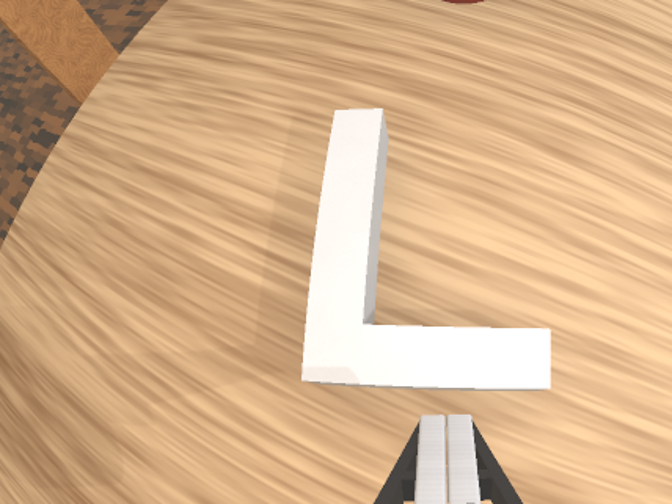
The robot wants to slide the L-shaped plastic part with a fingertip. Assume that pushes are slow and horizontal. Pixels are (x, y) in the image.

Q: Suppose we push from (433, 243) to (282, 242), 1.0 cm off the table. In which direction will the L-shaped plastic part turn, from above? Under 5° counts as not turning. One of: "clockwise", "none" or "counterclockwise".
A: counterclockwise
